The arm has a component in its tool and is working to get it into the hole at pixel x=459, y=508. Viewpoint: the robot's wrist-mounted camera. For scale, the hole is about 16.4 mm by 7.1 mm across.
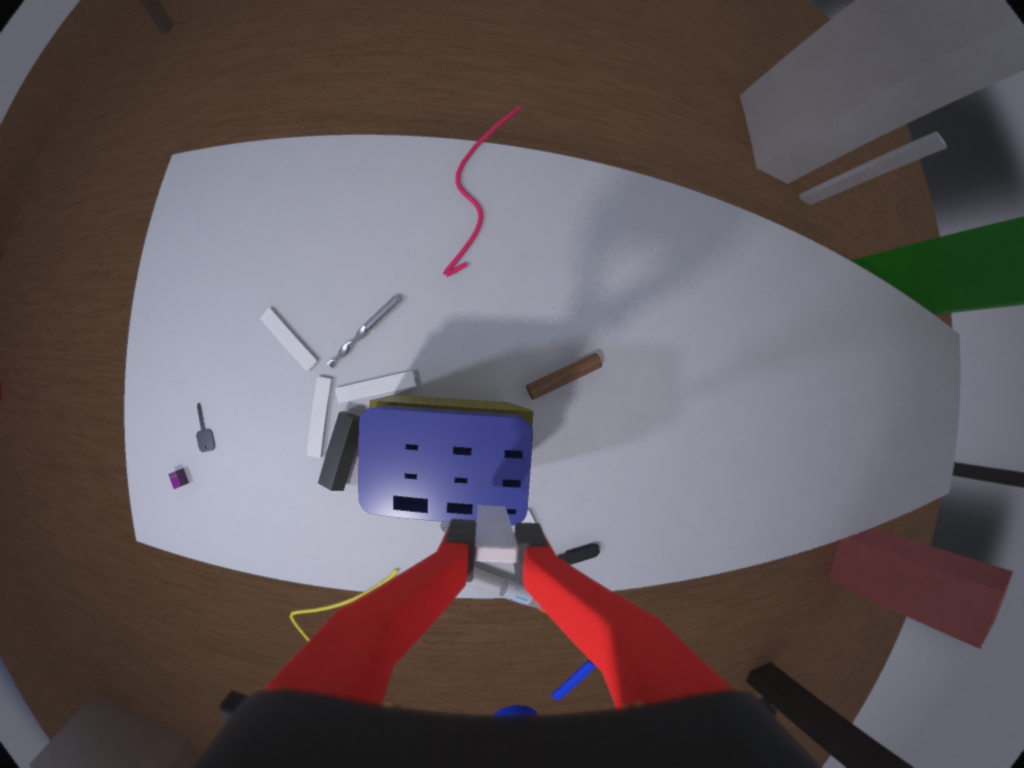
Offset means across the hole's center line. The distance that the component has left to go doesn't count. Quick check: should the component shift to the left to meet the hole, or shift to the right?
It should shift to the left.
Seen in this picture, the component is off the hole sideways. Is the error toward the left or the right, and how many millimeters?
Toward the right, 18.8 mm
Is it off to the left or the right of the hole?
right
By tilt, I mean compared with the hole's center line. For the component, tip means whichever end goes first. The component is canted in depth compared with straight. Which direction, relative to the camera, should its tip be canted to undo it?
Toward the camera
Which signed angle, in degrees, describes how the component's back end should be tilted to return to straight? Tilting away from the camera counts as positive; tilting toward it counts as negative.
+7°
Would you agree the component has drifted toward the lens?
Yes
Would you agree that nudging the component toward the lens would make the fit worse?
Yes
